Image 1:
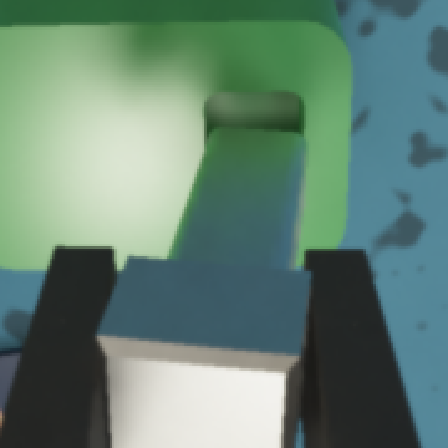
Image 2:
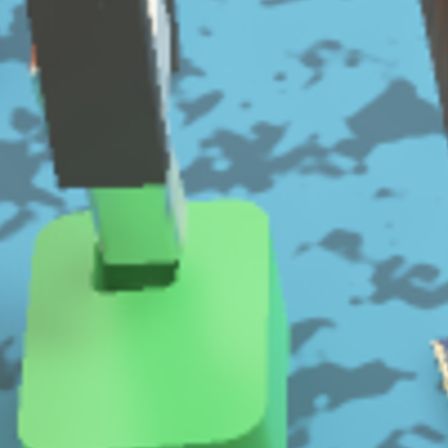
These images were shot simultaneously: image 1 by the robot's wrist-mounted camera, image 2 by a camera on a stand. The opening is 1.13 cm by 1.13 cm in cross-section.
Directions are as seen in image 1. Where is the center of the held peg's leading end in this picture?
(256, 173)
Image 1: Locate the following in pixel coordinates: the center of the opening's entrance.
(254, 137)
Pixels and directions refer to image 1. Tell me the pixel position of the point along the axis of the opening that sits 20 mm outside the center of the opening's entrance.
(260, 231)
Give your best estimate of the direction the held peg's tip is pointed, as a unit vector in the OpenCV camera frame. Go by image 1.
[0.15, -0.41, 0.90]
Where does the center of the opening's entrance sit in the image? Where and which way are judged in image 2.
(135, 261)
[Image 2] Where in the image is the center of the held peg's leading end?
(144, 231)
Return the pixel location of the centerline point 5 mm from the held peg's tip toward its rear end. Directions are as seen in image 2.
(138, 206)
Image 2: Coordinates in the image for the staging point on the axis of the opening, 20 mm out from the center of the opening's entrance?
(111, 146)
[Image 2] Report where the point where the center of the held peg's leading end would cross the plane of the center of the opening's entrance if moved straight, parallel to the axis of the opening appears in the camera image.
(150, 259)
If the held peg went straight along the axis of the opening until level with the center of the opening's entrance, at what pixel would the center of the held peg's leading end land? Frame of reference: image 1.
(255, 152)
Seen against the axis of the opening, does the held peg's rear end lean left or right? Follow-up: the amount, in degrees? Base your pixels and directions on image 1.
left, 8°
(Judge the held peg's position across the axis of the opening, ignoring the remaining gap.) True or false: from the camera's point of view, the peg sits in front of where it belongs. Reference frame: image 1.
False
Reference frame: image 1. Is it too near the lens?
No
